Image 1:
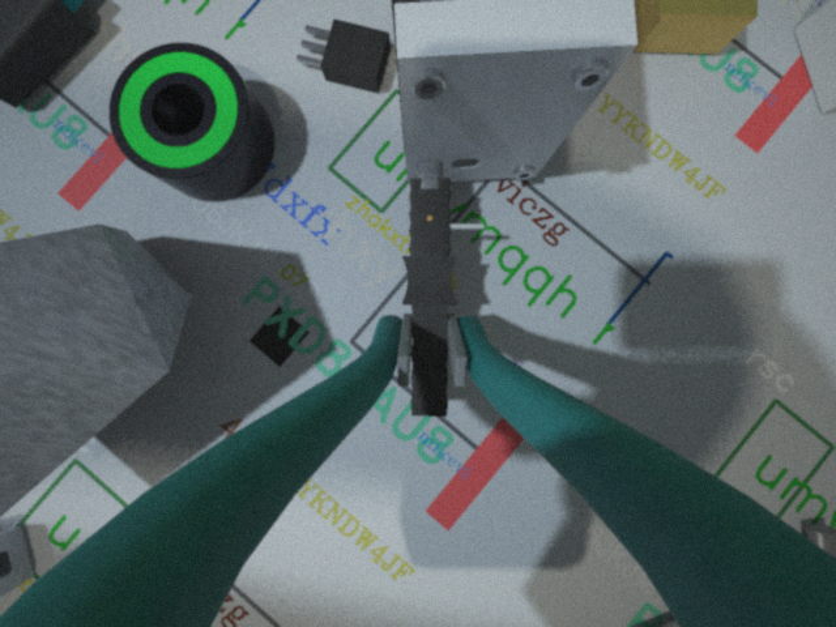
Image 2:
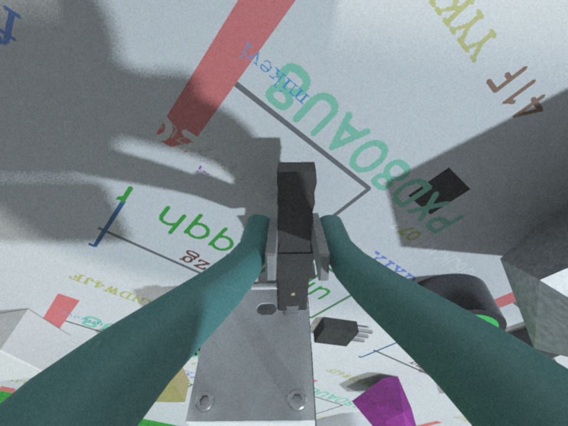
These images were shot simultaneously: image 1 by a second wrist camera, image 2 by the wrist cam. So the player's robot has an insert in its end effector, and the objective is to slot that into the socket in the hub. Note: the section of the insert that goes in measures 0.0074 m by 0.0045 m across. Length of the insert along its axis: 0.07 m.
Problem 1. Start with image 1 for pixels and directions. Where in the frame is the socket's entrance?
[465, 163]

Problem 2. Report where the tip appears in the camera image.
[429, 163]

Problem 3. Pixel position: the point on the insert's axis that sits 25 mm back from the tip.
[429, 251]

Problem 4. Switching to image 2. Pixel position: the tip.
[291, 311]

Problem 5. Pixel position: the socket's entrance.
[266, 308]

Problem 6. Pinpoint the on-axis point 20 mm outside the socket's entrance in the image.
[261, 280]

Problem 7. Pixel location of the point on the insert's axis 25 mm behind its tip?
[293, 274]

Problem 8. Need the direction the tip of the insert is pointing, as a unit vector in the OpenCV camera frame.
[0.00, 0.73, 0.68]

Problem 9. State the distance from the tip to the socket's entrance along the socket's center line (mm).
0.4 mm

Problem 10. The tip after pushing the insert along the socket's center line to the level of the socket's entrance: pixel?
[291, 312]

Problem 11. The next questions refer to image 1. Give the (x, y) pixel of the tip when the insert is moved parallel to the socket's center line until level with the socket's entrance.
[429, 162]

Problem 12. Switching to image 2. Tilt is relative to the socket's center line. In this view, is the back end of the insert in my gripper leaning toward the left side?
No

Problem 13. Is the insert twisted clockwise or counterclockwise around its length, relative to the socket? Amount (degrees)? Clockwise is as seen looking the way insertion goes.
counterclockwise, 2°

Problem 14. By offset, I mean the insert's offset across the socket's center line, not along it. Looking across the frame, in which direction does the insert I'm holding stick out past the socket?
To the right.

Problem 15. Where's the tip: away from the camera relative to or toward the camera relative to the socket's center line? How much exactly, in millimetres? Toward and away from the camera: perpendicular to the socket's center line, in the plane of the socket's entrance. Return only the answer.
toward, 3.2 mm

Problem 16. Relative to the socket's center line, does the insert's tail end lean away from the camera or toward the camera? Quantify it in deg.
toward, 1°

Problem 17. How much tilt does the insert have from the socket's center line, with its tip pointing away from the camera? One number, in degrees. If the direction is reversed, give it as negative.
1

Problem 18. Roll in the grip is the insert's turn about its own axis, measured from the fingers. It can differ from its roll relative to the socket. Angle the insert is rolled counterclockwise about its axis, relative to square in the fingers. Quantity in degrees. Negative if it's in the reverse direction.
2

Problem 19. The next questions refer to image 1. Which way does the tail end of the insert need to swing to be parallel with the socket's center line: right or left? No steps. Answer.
right

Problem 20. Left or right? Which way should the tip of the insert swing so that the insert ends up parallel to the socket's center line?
left

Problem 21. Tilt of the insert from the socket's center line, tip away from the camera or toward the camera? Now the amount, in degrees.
away, 1°

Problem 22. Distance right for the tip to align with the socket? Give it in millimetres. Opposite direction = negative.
10.1

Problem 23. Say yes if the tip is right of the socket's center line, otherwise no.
no
